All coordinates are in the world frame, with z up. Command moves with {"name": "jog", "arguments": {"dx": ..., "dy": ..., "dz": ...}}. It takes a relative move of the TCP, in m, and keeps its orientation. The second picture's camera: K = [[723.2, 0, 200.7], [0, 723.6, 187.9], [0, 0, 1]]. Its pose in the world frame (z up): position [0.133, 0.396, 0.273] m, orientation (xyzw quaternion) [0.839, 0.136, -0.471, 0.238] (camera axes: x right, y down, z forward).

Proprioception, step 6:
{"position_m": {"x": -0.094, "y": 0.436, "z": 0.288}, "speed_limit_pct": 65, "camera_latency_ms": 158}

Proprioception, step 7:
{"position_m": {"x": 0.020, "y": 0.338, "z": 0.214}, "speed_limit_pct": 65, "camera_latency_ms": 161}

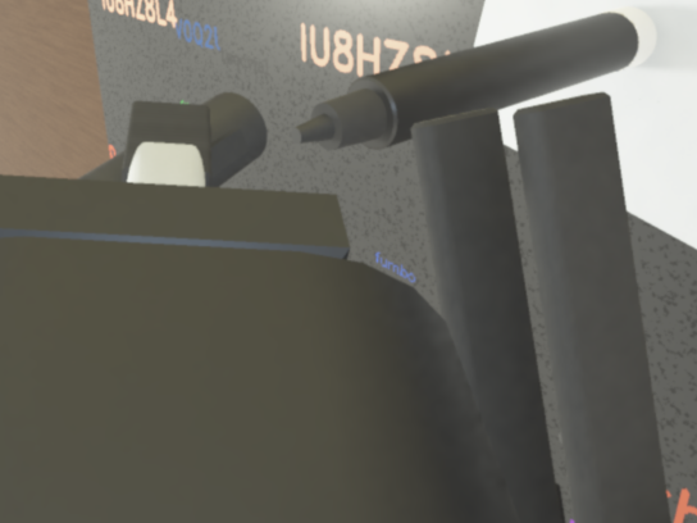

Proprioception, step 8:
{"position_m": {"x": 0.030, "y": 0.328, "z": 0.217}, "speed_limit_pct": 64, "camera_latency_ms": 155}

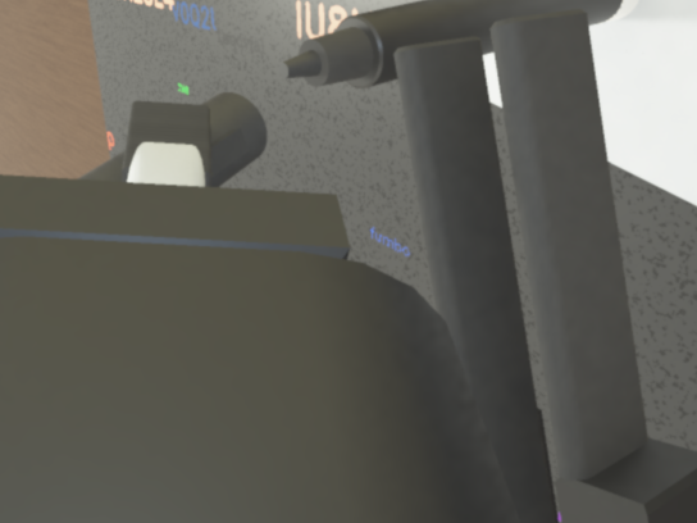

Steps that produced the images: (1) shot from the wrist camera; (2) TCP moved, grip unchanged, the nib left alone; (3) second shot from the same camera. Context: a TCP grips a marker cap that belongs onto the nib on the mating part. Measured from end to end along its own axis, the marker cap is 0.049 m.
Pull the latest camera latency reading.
155 ms

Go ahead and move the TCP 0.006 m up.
{"name": "jog", "arguments": {"dx": 0.000, "dy": 0.000, "dz": 0.006}}
